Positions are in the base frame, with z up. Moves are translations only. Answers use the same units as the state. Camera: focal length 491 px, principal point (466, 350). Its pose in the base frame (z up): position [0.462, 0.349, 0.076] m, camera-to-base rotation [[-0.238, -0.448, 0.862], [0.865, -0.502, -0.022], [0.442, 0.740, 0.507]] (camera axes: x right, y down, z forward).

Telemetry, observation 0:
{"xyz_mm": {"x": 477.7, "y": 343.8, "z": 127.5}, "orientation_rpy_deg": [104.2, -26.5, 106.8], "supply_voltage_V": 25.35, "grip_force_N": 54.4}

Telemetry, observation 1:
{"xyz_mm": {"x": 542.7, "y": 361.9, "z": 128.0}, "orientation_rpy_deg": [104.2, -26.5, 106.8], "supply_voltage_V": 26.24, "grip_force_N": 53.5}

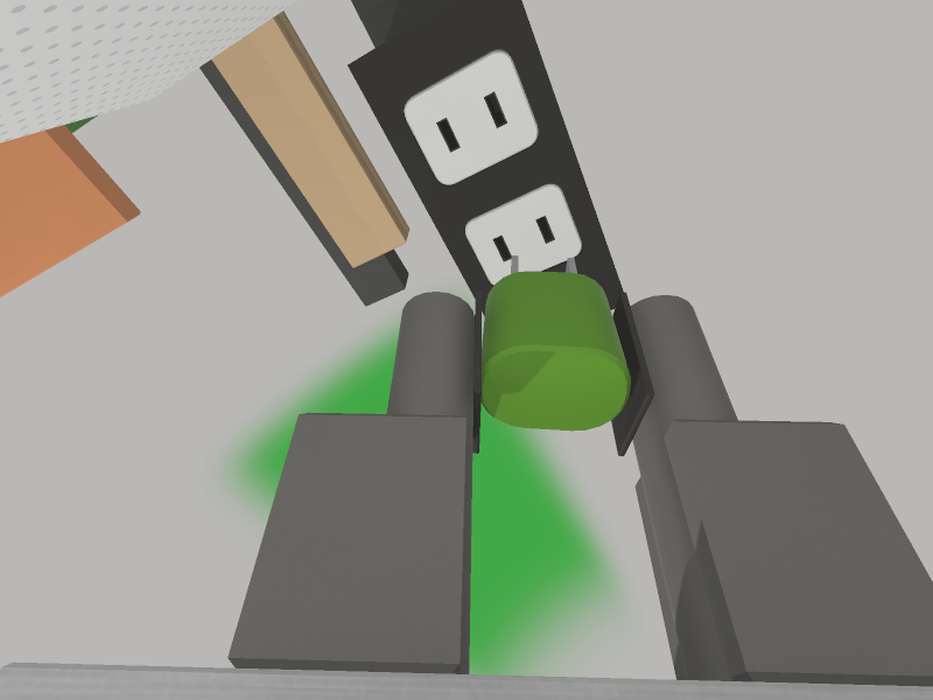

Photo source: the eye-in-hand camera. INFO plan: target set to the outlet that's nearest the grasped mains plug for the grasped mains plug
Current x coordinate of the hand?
542.7 mm

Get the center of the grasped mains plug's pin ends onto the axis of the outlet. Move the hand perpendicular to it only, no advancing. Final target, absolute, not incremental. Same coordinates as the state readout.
{"x": 543.6, "y": 358.9, "z": 129.3}

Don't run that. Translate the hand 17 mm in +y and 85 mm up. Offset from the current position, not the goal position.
{"x": 0.0, "y": 17.0, "z": 85.0}
